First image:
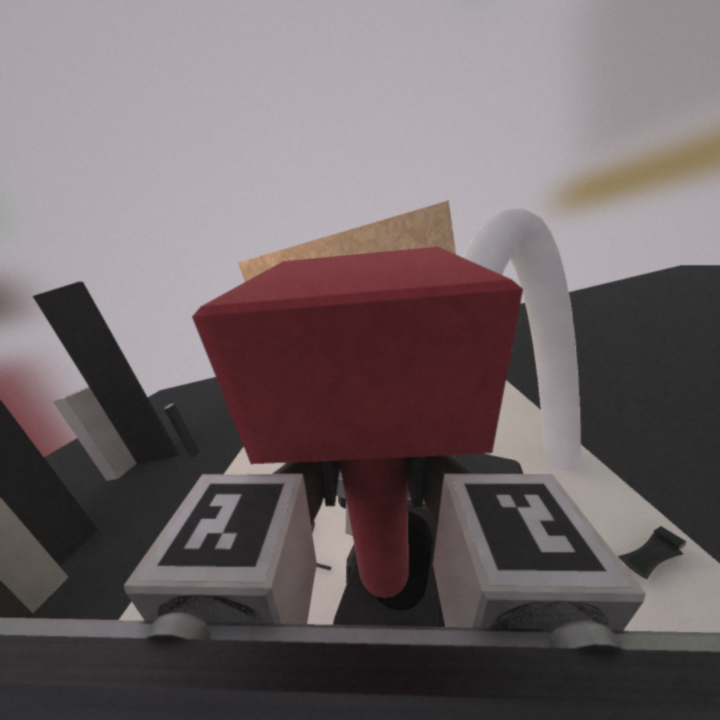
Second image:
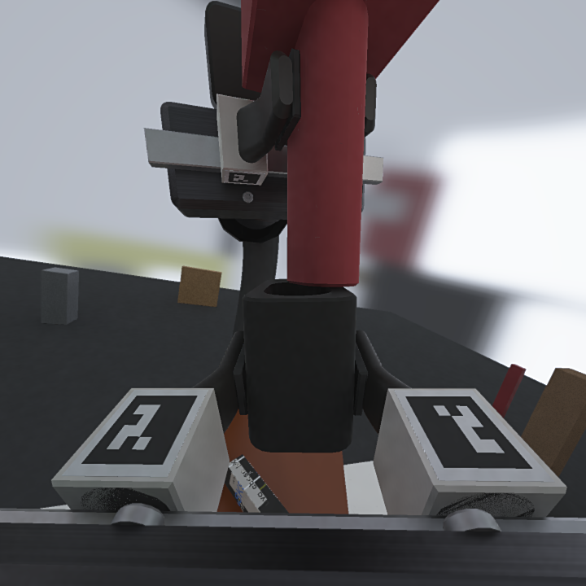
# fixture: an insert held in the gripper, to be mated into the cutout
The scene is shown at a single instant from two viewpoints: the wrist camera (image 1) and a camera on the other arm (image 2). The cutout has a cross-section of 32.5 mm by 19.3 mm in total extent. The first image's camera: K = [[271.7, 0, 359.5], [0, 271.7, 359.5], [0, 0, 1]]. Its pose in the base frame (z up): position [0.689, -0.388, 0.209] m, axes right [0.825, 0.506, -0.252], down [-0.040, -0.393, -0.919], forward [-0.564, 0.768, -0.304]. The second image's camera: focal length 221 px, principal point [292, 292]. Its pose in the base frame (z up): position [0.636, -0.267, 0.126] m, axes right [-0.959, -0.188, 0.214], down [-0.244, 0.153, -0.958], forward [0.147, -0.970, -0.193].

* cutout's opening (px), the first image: [401, 553]
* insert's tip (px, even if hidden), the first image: [382, 546]
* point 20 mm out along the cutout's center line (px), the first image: [402, 515]
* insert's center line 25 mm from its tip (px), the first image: [378, 501]
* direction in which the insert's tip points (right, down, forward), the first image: [0.09, 0.88, 0.47]
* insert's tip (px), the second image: [319, 283]
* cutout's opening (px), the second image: [297, 287]
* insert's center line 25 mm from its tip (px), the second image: [320, 201]
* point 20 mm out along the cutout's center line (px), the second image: [297, 220]
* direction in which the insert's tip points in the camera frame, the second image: [-0.01, 1.00, 0.10]
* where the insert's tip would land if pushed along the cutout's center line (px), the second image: [319, 286]
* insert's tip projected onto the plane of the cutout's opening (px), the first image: [382, 548]
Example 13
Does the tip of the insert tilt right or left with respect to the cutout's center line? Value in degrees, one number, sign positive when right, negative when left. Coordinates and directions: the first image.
2
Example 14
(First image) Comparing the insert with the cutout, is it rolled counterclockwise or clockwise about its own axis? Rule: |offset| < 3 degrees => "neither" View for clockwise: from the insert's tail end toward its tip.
counterclockwise
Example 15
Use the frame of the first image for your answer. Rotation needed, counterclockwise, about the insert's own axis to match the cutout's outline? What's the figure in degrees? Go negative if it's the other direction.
-19
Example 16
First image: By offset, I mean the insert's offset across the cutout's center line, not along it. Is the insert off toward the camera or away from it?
away
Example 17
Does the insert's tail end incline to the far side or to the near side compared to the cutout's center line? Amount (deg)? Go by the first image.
3 degrees to the near side
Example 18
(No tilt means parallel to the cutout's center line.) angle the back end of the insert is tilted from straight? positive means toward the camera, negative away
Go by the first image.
+3°
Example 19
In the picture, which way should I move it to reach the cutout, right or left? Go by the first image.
right
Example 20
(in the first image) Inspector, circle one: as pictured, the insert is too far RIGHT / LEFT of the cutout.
Left
